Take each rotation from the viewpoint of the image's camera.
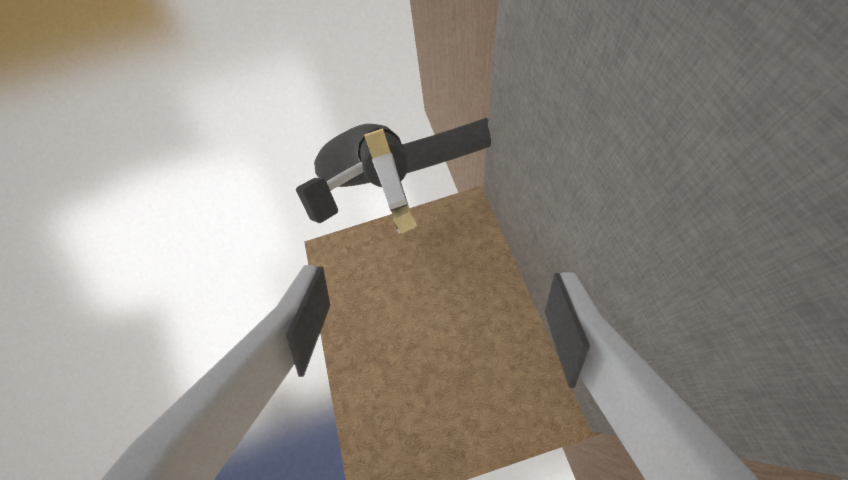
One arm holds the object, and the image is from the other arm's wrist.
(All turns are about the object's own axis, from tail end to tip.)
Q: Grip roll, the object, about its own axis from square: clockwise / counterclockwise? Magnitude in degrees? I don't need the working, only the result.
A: Counterclockwise, 10 deg
